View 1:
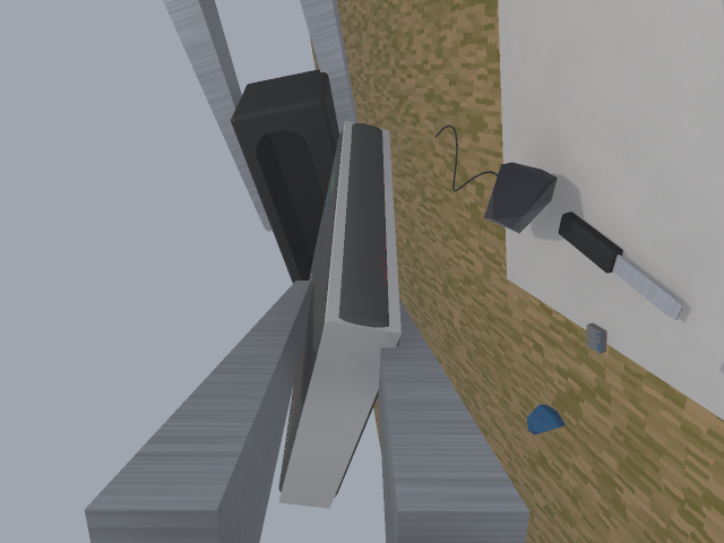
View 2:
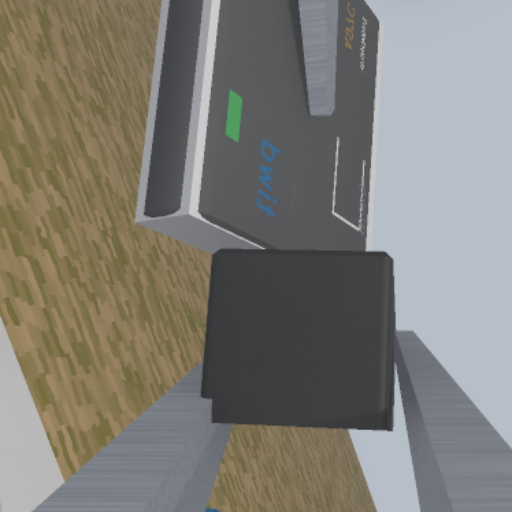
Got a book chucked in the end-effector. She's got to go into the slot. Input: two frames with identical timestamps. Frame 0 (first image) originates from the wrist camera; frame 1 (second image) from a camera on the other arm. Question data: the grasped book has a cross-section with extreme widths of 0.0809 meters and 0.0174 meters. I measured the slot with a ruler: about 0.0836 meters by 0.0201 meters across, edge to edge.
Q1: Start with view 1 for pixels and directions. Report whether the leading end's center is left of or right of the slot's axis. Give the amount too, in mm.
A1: 15 mm right
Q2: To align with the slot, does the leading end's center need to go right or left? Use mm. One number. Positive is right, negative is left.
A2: -15
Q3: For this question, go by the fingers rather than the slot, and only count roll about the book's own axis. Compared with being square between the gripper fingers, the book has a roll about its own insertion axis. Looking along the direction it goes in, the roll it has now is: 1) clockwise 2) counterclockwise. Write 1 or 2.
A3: 1
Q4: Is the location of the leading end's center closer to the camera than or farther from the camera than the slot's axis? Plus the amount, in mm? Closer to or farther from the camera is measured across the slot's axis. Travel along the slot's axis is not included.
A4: 10 mm closer
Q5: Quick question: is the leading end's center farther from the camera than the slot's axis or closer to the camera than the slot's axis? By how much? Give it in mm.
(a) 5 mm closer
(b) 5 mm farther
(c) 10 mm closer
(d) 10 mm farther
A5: c
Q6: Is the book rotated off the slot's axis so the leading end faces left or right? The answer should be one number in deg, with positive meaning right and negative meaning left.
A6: 1.0
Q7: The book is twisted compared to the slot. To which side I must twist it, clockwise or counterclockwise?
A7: Counterclockwise
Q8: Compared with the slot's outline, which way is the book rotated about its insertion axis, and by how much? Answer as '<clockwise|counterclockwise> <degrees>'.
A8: clockwise 24.0
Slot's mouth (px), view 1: (306, 225)
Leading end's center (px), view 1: (344, 219)
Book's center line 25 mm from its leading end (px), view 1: (341, 259)
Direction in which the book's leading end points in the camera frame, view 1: [0.02, -0.65, 0.76]
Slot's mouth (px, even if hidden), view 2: (338, 302)
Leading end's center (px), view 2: (272, 267)
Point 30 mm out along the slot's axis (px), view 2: (343, 195)
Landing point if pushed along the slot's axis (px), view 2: (270, 296)
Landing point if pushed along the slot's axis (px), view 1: (344, 207)
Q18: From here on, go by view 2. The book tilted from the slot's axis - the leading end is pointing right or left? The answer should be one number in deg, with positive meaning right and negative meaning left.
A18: -1.0
